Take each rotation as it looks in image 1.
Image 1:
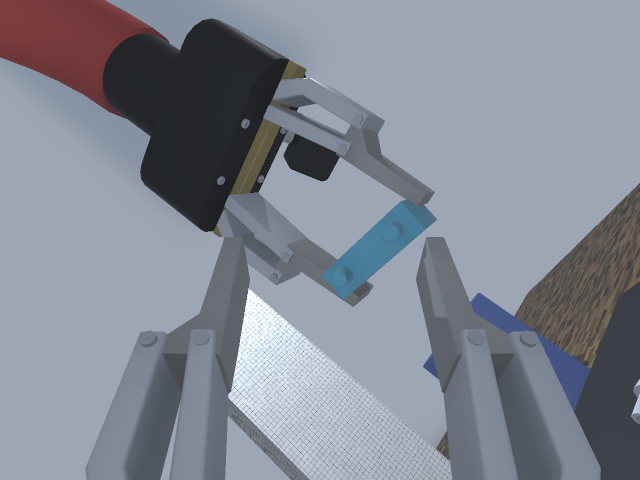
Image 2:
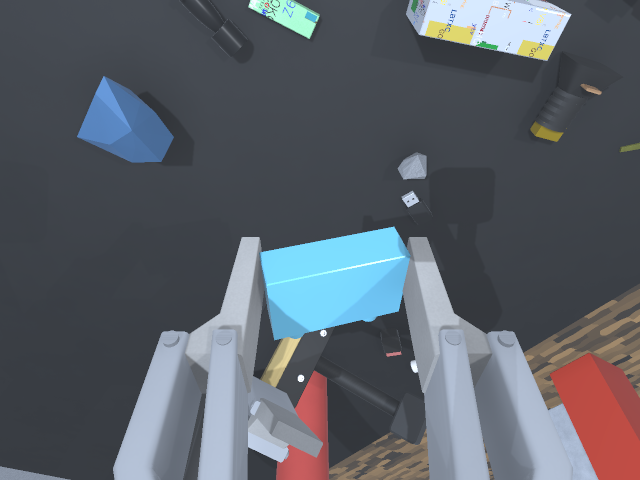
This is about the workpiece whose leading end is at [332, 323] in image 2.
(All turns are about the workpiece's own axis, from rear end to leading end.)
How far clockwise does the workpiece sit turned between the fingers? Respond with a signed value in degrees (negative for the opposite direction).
15

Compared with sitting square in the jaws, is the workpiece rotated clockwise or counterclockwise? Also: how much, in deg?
clockwise, 15 deg
